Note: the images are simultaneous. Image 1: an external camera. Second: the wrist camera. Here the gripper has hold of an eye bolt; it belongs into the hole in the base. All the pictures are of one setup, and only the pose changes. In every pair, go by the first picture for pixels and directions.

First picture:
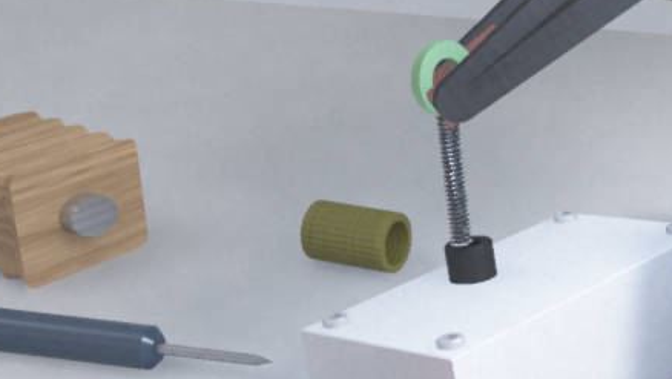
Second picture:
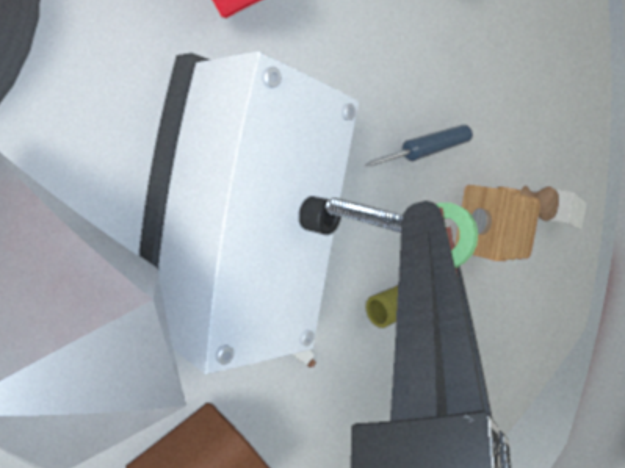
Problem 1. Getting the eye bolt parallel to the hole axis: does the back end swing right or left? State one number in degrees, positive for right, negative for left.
-3
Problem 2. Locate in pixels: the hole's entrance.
(467, 242)
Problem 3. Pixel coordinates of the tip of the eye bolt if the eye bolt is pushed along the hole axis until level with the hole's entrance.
(462, 248)

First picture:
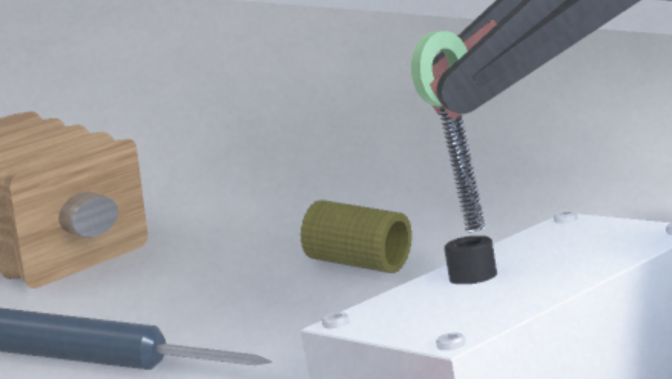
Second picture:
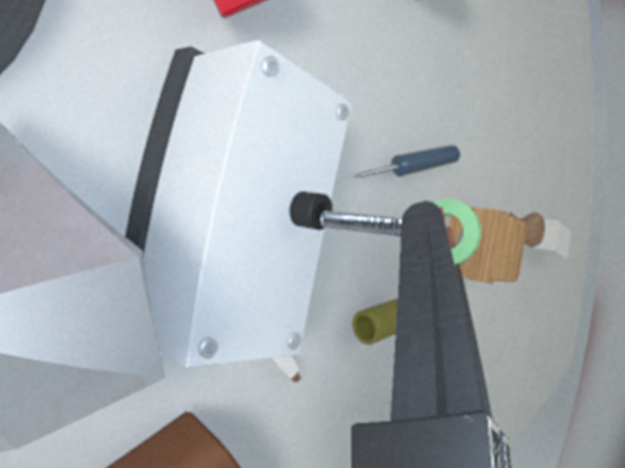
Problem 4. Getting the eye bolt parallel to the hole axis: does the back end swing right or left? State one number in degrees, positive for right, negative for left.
3
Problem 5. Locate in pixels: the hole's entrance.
(467, 242)
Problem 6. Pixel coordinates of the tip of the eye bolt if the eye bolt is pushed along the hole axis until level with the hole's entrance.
(477, 239)
